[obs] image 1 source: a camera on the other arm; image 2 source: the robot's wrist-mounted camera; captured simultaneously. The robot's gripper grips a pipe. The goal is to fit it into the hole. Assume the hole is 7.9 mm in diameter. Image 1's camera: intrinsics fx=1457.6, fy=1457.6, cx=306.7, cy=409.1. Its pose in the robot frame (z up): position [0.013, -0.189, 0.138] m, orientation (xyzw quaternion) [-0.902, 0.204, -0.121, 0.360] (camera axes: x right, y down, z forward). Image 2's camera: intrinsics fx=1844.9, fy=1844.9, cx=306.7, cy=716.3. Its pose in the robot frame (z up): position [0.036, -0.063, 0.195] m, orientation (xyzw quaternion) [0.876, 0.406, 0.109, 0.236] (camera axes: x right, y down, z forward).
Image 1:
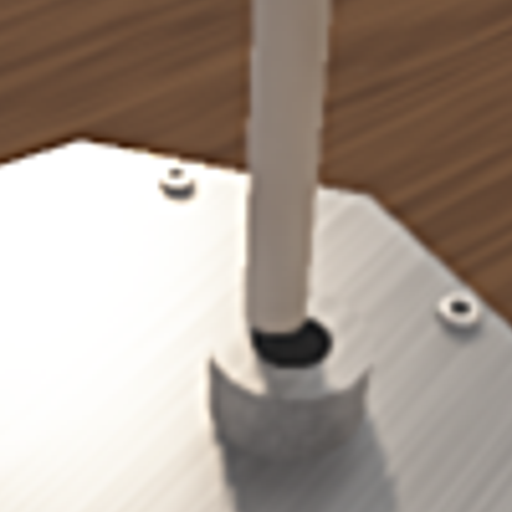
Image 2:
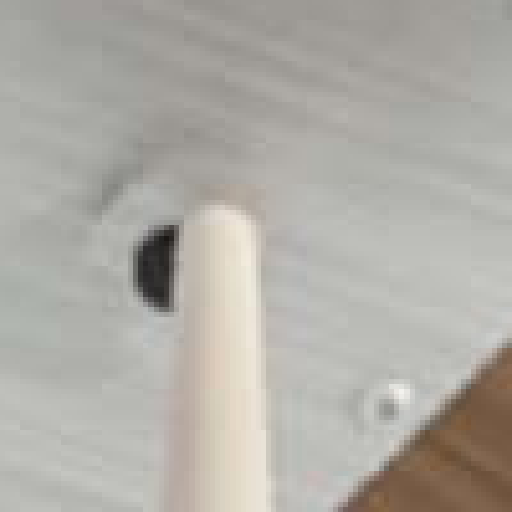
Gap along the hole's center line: 0 mm
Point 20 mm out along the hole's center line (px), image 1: [306, 169]
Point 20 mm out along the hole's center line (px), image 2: [163, 350]
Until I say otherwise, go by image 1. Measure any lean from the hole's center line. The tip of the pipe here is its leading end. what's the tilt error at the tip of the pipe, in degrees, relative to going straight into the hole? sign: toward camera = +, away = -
+2°
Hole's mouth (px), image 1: [291, 340]
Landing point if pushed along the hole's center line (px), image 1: [274, 314]
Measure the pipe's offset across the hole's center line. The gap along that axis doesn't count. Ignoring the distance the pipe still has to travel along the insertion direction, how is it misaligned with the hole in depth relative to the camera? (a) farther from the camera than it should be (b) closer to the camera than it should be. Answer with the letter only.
a
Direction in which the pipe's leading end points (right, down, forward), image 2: [-0.04, -0.48, 0.88]
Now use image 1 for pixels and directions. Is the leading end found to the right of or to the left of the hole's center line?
Left
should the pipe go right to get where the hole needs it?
yes
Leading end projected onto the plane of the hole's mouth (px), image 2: [216, 242]
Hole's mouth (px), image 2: [179, 271]
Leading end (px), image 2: [216, 243]
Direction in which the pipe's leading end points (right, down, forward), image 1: [-0.06, 0.73, 0.68]
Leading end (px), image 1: [275, 312]
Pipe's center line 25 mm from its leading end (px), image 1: [287, 84]
